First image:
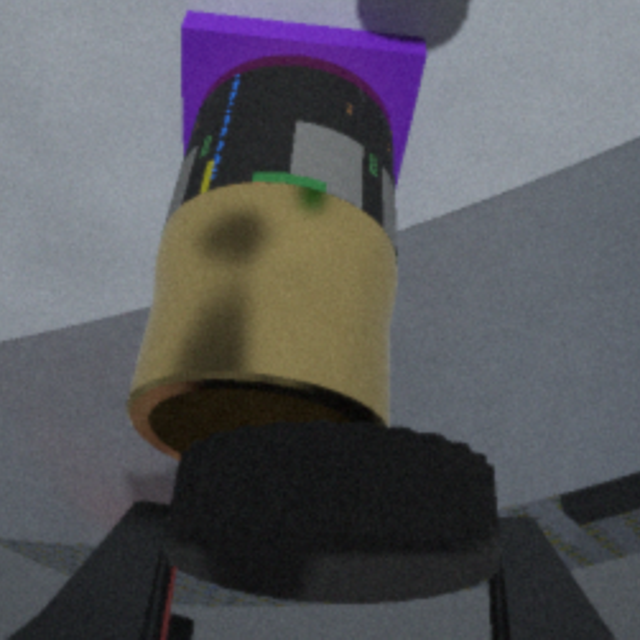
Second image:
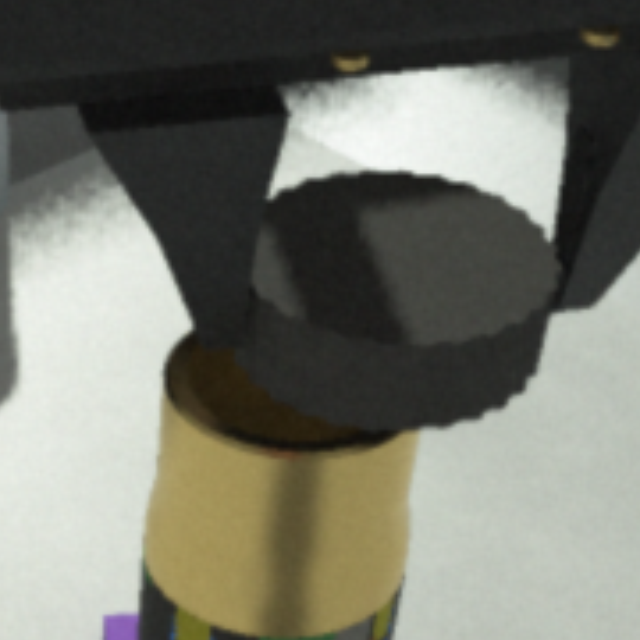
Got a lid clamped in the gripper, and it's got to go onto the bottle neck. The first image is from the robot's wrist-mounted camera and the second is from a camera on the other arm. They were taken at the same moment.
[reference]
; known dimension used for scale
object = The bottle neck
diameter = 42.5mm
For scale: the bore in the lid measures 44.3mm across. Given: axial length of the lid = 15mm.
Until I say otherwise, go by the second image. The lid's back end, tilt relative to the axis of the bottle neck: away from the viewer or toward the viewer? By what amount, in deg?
0°
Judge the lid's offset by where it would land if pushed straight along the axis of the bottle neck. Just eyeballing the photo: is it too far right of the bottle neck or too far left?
It's too far right.
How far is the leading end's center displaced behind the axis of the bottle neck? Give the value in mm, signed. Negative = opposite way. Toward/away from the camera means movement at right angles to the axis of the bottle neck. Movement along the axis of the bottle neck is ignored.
2.9
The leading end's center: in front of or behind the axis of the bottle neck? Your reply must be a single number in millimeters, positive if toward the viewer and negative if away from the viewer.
-2.9
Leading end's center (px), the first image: (335, 484)
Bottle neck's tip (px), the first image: (255, 438)
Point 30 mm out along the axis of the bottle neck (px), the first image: (233, 615)
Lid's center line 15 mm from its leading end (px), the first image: (330, 572)
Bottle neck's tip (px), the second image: (294, 374)
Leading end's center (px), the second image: (382, 337)
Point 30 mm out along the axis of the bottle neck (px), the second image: (314, 208)
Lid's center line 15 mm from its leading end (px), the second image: (395, 254)
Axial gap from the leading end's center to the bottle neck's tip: 6.6 mm
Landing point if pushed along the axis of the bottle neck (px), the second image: (376, 372)
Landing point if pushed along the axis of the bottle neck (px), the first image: (337, 448)
